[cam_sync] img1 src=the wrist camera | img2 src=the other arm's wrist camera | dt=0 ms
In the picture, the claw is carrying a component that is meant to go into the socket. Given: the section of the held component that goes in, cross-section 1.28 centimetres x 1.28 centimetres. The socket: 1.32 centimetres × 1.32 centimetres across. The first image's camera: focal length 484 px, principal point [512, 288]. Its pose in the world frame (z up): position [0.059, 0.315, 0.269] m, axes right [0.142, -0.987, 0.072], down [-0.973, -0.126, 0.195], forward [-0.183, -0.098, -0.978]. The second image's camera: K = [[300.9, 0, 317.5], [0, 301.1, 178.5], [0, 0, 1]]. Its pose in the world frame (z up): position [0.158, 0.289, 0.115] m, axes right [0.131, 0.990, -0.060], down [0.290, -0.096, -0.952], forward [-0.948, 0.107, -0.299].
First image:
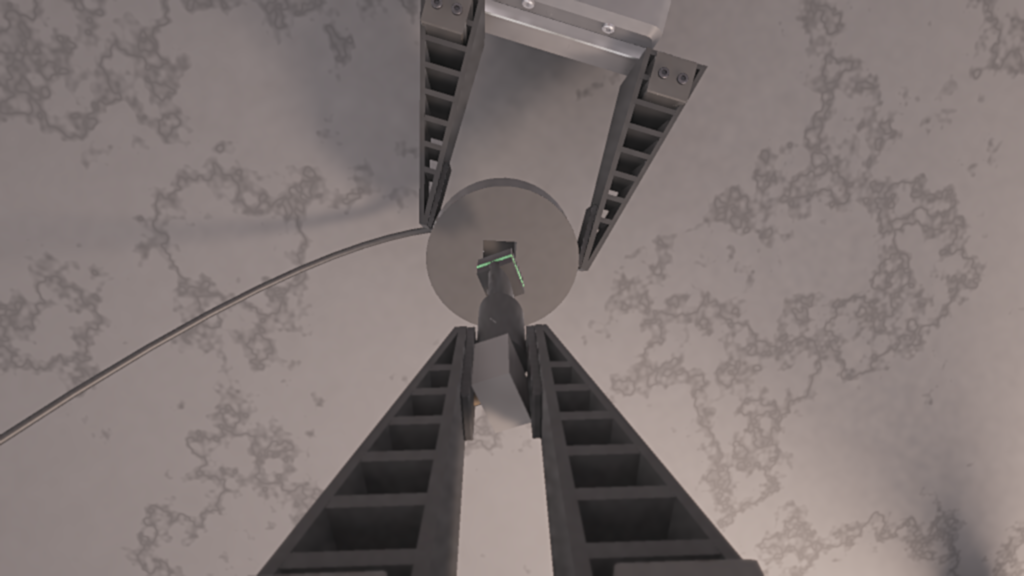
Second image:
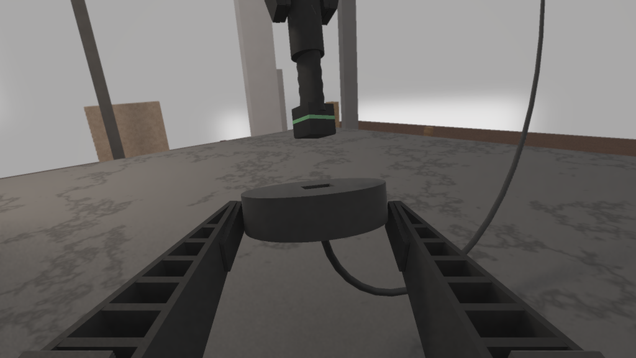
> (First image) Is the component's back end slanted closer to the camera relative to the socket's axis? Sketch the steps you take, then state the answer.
If it were straight, the component would be seen about 22° from end-on
It's seen about 25° from end-on
Its back end leans 25 - 22 = 3° farther from the camera, so its tip points closer to the camera
Answer: no
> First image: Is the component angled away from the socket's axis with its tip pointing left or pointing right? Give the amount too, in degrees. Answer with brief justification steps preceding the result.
Tip at [500, 268]
50 mm back along its center line: [501, 345]
If it were straight, that would be at [503, 336]
The difference has a component of 2.7 px left
At about 3.65 px/mm, that's 2.7 / 3.65 = 0.7 mm
Its back end leans asin(0.7 / 50) = 1° that way, so its tip points right
Answer: 1 degree right
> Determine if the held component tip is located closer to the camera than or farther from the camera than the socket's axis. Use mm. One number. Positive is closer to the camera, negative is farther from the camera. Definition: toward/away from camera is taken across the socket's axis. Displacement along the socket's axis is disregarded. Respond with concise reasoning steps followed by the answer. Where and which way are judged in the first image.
The first image: tip at [500, 268], socket at [499, 256]
The second image: tip at [314, 136], socket at [318, 186]
Let g be the gap along the axis, d the offset away from the first image's camera, and s the offset to the right in the first image
s ≈ 0.4 mm
In the first image it looks 4.4 mm out along the axis: 0.35 g + 0.94 d = 4.4
In the second image it looks 20.9 mm out along the axis: 0.99 g + 0.1 d - 0.03 s = 20.9
Solving: g = 21.5 mm, d = -3.3 mm
Answer: 3.3
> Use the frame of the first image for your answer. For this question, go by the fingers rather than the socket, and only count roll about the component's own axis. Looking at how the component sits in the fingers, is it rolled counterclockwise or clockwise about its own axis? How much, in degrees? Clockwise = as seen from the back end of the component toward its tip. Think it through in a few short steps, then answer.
Across its tip, its midline runs from [485, 273] to [516, 263]
Square in the fingers, that would run from [484, 268] to [517, 268]
So it's rolled about 19° counterclockwise
Answer: 19 degrees counterclockwise
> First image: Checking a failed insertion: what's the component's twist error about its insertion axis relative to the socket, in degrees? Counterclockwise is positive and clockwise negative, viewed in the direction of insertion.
24°
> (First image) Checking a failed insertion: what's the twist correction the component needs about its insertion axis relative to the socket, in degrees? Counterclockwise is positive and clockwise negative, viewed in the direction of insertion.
-24°
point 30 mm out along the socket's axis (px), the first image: [500, 286]
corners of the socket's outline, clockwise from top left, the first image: [483, 240], [516, 241], [514, 272], [482, 270]
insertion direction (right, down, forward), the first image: [-0.04, -0.41, 0.91]
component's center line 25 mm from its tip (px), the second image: [309, 77]
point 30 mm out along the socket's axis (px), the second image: [311, 117]
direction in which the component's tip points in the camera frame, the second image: [0.09, 1.00, 0.02]
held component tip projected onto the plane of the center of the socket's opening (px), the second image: [319, 186]
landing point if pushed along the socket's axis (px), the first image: [499, 248]
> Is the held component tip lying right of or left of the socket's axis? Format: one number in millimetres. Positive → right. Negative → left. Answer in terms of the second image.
0.5
